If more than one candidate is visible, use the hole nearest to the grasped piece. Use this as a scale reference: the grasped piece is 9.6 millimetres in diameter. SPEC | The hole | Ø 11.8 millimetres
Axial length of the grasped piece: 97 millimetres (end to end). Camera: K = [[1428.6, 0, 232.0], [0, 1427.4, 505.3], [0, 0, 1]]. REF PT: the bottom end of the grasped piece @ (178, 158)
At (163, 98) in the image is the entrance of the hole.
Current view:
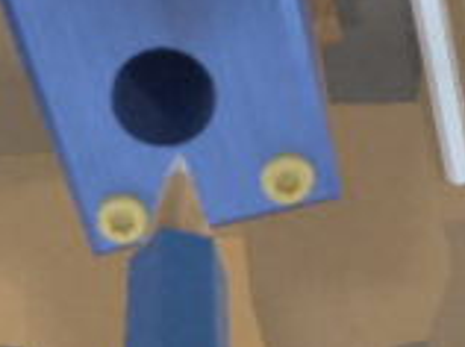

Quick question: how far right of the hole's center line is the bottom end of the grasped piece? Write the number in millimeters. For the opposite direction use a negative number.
1.8

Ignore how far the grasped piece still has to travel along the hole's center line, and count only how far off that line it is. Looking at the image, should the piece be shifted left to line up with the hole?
Yes

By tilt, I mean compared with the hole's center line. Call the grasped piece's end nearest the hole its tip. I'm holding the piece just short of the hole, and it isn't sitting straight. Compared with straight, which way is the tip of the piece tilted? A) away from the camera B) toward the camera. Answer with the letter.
B

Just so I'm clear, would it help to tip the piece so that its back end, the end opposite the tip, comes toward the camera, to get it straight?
Yes

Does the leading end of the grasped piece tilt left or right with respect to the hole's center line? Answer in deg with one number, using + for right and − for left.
0

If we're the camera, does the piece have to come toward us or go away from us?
toward us

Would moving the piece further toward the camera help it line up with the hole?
Yes
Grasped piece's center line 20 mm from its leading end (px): (178, 261)
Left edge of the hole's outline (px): (110, 96)
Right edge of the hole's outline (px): (216, 100)
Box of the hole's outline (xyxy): [110, 47, 216, 147]
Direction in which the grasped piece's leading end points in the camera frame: [-0.03, -0.67, 0.74]
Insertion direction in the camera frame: [-0.02, -0.65, 0.76]
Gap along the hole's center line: 11.9 mm
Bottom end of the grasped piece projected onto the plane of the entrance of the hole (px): (179, 108)
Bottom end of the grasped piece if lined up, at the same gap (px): (161, 147)
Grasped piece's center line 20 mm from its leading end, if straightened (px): (176, 255)
